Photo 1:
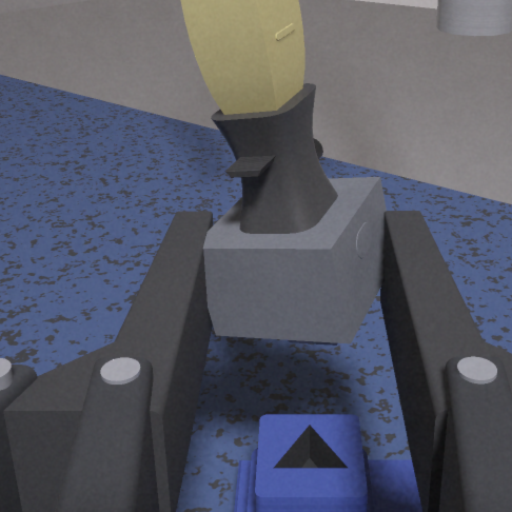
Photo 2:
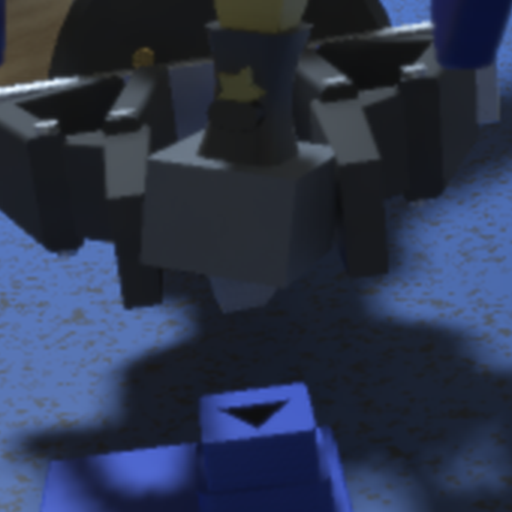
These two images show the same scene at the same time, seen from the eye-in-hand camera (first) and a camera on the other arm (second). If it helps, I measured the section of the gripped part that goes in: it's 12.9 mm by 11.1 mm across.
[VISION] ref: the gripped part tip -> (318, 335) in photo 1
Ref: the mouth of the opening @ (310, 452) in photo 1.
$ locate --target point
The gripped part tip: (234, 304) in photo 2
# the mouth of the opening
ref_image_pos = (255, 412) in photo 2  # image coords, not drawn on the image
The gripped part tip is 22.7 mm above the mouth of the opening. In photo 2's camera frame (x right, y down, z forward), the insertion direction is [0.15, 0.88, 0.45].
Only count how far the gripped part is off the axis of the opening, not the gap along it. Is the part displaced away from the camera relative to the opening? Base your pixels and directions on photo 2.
No
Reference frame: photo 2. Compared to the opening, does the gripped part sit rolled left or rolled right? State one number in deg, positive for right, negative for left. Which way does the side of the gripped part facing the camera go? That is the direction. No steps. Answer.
-22
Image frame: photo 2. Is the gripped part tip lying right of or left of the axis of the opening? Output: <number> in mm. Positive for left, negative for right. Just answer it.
1.4
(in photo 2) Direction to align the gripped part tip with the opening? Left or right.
Right
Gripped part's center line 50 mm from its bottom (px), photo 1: (258, 76)
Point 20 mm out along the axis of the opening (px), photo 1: (310, 365)
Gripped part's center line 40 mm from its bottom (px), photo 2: (256, 63)
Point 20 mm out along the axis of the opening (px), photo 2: (243, 307)
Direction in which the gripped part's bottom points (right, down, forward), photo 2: [-0.05, 0.89, 0.46]
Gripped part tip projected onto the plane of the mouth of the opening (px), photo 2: (248, 425)
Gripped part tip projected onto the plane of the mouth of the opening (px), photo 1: (317, 433)
